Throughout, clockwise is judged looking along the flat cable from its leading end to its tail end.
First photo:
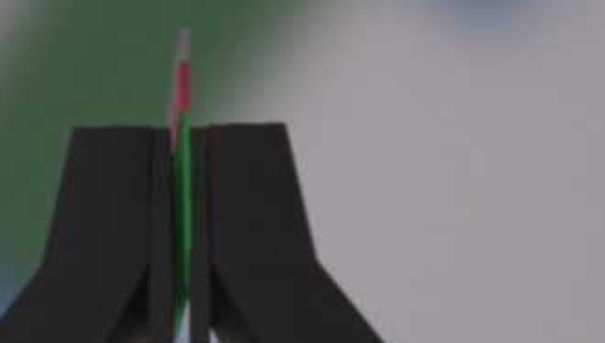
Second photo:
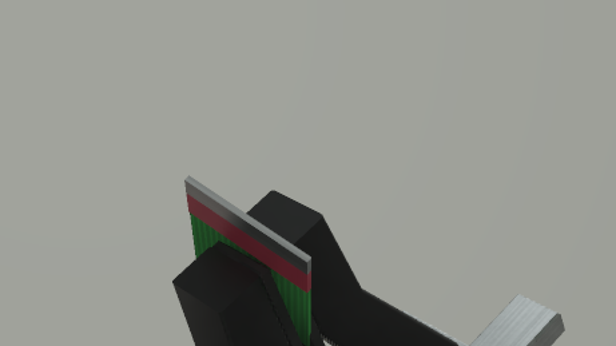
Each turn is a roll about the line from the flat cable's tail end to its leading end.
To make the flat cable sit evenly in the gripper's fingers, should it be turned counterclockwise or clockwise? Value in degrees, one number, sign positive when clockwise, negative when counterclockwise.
6
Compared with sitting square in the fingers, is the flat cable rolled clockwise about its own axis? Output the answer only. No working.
no
